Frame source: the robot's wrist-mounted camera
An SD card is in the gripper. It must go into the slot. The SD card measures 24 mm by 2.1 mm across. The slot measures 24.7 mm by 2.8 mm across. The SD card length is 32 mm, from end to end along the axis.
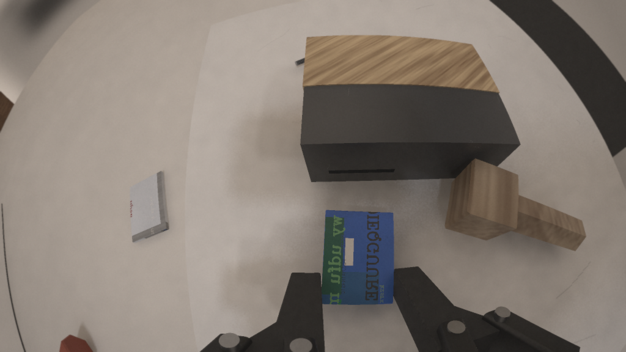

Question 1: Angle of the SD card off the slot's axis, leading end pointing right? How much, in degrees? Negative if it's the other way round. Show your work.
Leading end at [359, 212]
30 mm back along its center line: [357, 298]
If it were straight, that would be at [361, 298]
The difference has a component of 4.0 px left
At about 3.05 px/mm, that's 4.0 / 3.05 = 1.3 mm
Its tail end leans asin(1.3 / 30) = 2° that way, so its leading end points right
Answer: 2

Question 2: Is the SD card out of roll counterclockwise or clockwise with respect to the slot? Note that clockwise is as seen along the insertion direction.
clockwise

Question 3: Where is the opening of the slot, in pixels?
[362, 171]

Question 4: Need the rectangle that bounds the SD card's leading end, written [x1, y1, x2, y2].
[325, 209, 393, 213]

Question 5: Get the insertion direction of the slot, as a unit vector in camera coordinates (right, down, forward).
[0.02, -0.91, 0.42]

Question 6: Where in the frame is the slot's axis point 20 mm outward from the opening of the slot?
[364, 224]

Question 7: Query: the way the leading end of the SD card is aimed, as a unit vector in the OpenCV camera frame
[0.06, -0.92, 0.39]

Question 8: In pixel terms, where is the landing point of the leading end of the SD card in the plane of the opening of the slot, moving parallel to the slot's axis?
[357, 172]

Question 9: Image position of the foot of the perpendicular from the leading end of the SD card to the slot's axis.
[364, 211]
